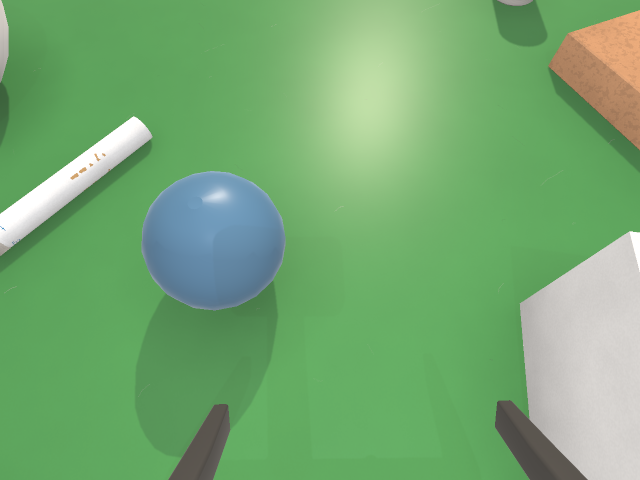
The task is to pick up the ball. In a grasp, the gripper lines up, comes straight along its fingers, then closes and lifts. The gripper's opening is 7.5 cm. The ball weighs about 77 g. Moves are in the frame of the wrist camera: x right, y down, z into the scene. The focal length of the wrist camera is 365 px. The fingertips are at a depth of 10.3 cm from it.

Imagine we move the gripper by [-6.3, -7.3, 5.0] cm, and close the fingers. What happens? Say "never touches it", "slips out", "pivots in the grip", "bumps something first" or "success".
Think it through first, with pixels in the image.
Open fingertips: [108, 185] and [286, 181]
Their height above the table: 5.6 cm
Way in: clear.
The fingers overlap it by 1.3 cm from their tips.
They meet a corner or a slope.
That's too steep for friction to hold.
Answer: slips out

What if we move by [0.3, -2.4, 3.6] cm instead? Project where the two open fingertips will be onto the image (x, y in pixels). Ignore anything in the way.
[260, 309] and [457, 306]

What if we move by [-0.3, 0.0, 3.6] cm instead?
[246, 371] and [443, 368]
